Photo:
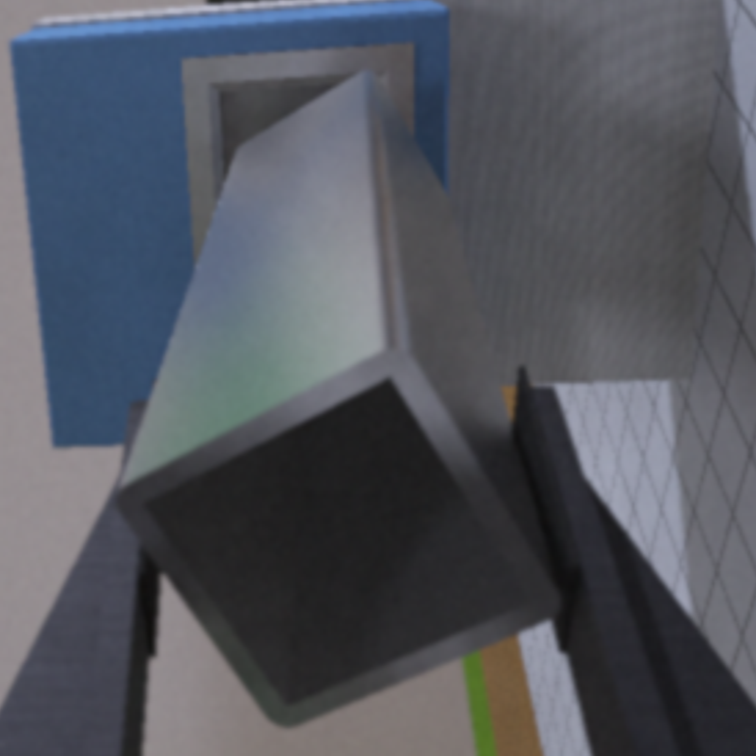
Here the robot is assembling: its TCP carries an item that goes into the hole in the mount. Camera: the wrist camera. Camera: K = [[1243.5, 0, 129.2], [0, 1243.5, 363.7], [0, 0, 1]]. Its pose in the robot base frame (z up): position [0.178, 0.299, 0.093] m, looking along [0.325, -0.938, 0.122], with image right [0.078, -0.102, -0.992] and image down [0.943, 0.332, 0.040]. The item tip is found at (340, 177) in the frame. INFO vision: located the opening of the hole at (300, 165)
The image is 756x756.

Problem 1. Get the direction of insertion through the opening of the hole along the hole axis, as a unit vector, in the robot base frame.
[0.00, -1.00, 0.00]
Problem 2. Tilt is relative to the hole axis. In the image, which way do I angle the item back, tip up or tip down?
Tip down
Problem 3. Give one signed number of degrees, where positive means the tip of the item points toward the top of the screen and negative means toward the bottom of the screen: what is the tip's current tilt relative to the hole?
4
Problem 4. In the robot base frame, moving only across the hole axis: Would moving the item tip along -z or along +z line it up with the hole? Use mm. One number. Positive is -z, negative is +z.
-7.3
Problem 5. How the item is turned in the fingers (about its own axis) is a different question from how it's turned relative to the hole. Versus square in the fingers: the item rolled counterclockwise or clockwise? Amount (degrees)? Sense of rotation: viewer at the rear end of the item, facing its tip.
counterclockwise, 29 deg
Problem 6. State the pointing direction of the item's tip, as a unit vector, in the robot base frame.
[-0.06, -1.00, -0.06]
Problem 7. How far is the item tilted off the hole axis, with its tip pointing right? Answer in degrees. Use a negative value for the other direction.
3
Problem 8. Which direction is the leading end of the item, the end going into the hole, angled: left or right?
right
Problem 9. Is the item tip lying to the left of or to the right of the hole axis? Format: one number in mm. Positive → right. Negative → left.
7.3
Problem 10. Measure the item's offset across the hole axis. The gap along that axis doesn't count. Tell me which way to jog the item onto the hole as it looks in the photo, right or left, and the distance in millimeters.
Left, 7.3 millimeters
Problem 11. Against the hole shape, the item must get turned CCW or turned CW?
CW
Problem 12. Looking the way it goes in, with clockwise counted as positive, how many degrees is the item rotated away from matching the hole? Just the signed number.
-29
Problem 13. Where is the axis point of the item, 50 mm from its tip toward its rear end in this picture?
(339, 259)
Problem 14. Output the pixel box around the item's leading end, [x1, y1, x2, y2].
[231, 65, 452, 280]
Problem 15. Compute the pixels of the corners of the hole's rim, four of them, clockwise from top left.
(218, 92), (377, 82), (379, 236), (226, 244)
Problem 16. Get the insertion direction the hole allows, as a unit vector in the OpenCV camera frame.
[0.10, -0.33, 0.94]
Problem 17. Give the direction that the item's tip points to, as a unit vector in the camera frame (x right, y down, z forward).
[0.16, -0.39, 0.91]
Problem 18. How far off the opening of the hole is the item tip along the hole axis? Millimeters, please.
Can't tell exactly from nearly end-on: about 0 to 18 mm. A side view would help.
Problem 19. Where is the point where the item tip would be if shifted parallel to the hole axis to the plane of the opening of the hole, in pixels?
(337, 165)
